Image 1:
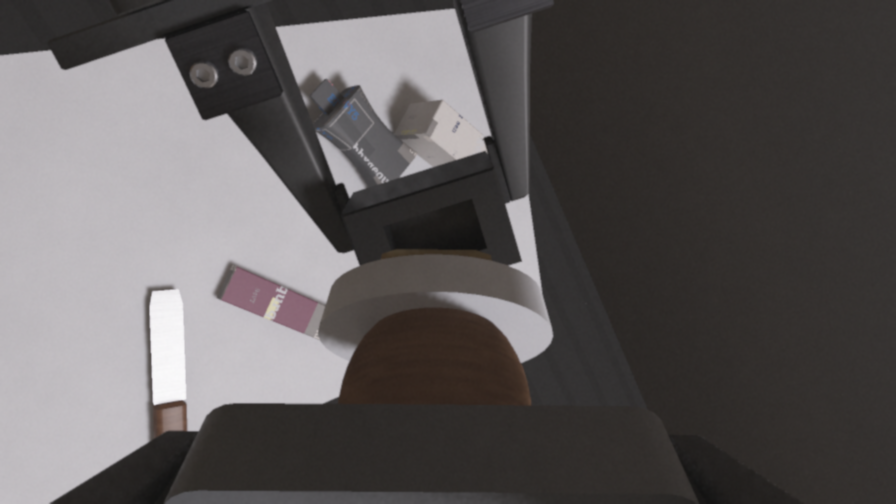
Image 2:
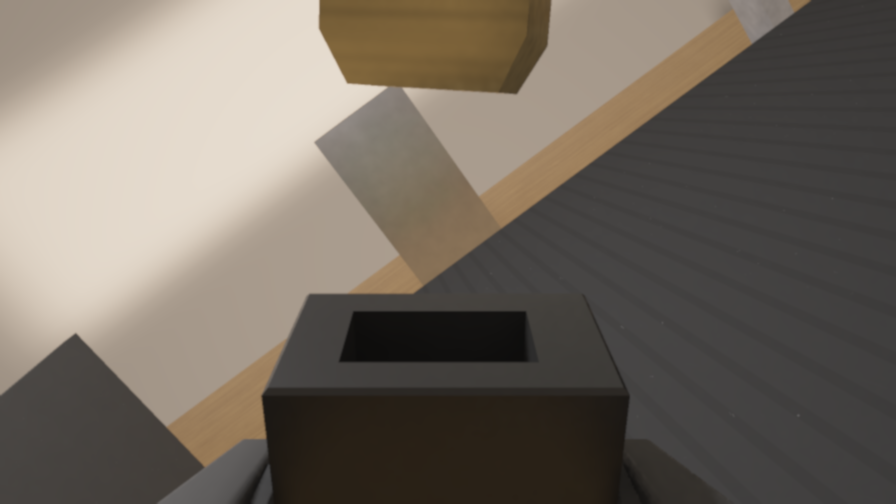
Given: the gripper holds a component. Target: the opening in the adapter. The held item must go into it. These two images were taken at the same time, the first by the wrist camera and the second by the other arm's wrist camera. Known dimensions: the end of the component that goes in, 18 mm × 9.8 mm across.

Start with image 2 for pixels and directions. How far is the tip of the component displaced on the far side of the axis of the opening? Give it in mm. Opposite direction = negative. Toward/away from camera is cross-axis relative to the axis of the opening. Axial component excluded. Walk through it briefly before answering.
Image 2: tip at [434, 89], opening at [439, 334]
Image 1: tip at [436, 268], opening at [435, 237]
Let g be the gap along the axis, d the offset away from image 2's camera, and s the offset to the right in image 2
s ≈ -0.4 mm
In image 2 it looks 21.8 mm out along the axis: 0.88 g + 0.47 d = 21.8
In image 1 it looks 5.5 mm out along the axis: 0.26 g + 0.92 d + 0.28 s = 5.5
Solving: g = 25.3 mm, d = -1.1 mm
Answer: -1.1
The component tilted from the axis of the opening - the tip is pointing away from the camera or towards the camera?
Towards
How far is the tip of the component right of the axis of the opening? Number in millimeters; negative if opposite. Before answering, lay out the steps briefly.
Tip at [434, 89], opening at [439, 334]
Gap along the axis ≈ 25.4 mm
Pushed straight in, it lands at [435, 340]
Its miss has a component of 3.6 px left
Scale that way ≈ 9.6 px/mm
Offset = 3.6 / 9.6 = 0.4 mm
Answer: -0.4
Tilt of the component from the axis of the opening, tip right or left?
Left
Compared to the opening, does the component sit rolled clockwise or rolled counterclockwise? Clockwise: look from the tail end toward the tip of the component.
Clockwise
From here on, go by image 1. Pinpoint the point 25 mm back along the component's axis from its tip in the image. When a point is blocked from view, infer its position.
[435, 348]
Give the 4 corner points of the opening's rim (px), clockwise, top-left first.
[382, 226], [472, 198], [487, 248], [400, 275]
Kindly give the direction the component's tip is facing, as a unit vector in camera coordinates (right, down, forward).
[-0.01, -0.43, 0.90]
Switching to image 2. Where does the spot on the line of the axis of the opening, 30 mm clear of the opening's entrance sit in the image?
[438, 34]
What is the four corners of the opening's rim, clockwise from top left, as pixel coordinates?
[353, 311], [526, 311], [539, 362], [338, 362]
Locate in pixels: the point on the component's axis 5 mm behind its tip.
[437, 30]
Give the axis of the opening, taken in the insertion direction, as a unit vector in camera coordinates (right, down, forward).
[0.00, 0.93, 0.37]
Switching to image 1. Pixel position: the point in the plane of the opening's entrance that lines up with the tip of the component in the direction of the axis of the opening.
[435, 231]
